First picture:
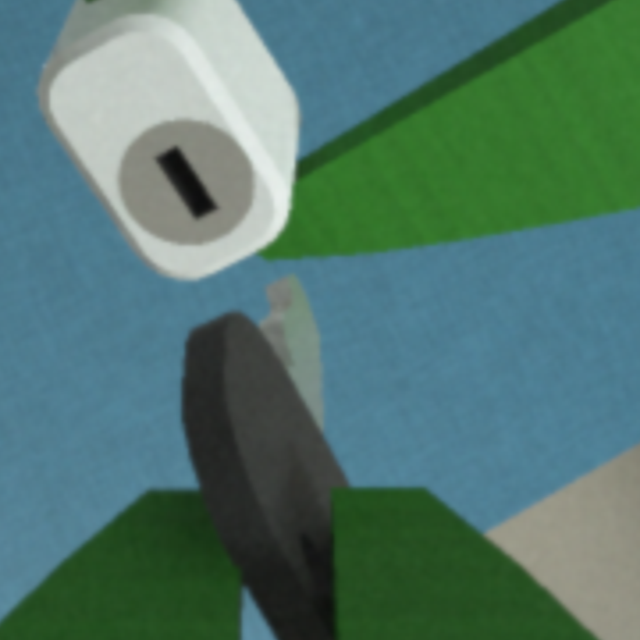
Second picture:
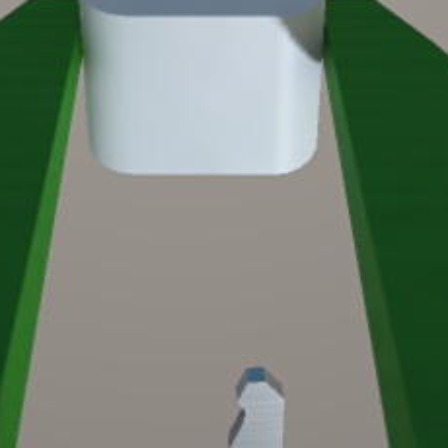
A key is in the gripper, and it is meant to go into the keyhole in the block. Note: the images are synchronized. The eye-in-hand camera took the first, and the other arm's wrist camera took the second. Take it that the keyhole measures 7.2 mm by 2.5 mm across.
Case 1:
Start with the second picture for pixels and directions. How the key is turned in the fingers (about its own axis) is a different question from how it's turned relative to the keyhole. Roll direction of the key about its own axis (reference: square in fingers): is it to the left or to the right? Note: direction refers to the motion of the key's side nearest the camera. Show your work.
Across its tip, its midline runs from [247, 375] to [264, 374]
Square in the fingers, that would run from [248, 378] to [262, 371]
So it's rolled about 26° to the left
Answer: left
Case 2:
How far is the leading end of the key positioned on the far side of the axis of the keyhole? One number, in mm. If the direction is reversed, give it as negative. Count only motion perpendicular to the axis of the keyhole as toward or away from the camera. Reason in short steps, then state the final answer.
The second picture: tip at [255, 374], keyhole at [232, 130]
The first picture: tip at [288, 288], keyhole at [186, 182]
Let g be the gap along the axis, d the offset away from the second picture's camera, and s the offset to the right in the second picture
s ≈ 3.4 mm
In the second picture it looks 26.7 mm out along the axis: 0.71 g - 0.71 d + 0.01 s = 26.7
In the first picture it looks 6.1 mm out along the axis: 0.41 g + 0.67 d + 0.61 s = 6.1
Solving: g = 27.0 mm, d = -10.5 mm
Answer: -10.5
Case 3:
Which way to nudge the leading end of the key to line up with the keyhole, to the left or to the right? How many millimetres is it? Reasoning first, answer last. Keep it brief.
Tip at [255, 374], keyhole at [232, 130]
Gap along the axis ≈ 27.1 mm
Pushed straight in, it lands at [261, 207]
Its miss has a component of 30.8 px to the right
Scale that way ≈ 9.11 px/mm
Offset = 30.8 / 9.11 = 3.4 mm
Answer: 3.4 mm left
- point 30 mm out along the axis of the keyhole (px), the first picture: [148, 338]
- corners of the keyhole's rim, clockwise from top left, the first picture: [153, 157], [177, 144], [219, 208], [195, 220]
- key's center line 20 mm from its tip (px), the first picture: [290, 411]
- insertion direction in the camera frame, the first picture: [0.08, -0.37, 0.93]
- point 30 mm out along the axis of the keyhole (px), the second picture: [229, 308]
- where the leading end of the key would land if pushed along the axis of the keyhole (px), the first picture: [304, 153]
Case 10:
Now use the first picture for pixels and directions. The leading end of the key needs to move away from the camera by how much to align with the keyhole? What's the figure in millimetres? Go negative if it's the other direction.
5.0
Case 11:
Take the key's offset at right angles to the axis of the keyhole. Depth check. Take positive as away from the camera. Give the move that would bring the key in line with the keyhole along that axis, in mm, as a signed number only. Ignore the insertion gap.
+5.0
